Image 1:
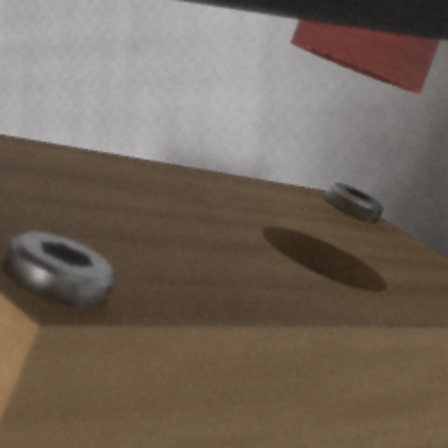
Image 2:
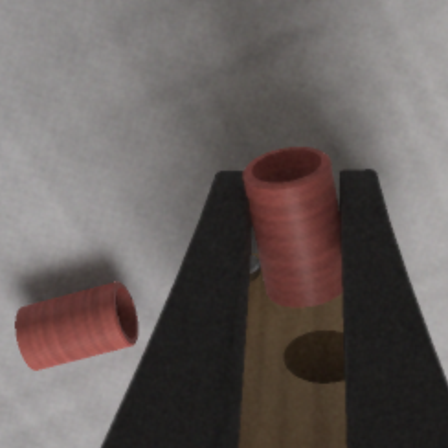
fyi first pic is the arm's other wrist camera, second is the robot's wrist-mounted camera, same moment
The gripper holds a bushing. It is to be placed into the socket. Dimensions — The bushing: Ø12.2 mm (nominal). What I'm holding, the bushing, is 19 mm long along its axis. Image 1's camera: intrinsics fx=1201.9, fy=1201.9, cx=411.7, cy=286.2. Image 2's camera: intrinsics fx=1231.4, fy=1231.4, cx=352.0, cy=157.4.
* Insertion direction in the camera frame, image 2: [0.00, 0.87, 0.50]
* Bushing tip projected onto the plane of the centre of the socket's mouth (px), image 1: (275, 243)
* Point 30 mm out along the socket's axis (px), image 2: (323, 190)
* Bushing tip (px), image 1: (355, 68)
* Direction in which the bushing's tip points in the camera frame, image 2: [0.14, 0.89, 0.44]
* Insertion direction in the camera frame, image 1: [-0.43, 0.87, 0.23]
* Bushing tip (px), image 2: (308, 283)
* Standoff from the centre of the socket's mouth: 1.75 cm
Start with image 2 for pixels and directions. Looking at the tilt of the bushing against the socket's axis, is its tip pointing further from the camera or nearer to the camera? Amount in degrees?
4° nearer
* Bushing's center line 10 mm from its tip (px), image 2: (297, 223)
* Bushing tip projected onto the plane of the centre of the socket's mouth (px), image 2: (310, 378)
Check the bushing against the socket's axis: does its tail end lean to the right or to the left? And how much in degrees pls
8° left
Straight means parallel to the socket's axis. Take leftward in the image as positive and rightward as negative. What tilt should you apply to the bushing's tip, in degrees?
8°
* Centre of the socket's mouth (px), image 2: (325, 356)
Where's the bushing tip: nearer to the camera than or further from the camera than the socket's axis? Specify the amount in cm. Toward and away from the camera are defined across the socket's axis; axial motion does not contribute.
0.51 cm nearer
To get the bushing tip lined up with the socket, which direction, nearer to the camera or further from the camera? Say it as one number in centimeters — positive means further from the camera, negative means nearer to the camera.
0.51
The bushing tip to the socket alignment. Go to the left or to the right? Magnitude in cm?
0.24 cm right
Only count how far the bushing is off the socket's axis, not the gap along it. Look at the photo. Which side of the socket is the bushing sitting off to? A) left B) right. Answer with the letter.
A
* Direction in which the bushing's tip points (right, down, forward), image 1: [-0.36, 0.93, 0.10]
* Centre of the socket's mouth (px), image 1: (325, 258)
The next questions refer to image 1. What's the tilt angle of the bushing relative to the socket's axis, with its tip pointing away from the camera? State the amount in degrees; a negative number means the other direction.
-8
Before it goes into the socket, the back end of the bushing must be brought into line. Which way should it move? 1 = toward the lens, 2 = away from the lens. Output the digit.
1
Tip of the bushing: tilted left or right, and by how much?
Right by 4°
